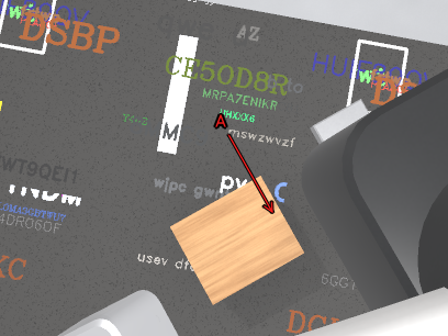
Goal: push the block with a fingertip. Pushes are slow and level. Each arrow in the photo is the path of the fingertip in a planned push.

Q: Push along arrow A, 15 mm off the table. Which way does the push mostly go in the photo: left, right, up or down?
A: down

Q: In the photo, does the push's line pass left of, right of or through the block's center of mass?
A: Right of it

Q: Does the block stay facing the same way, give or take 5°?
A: No
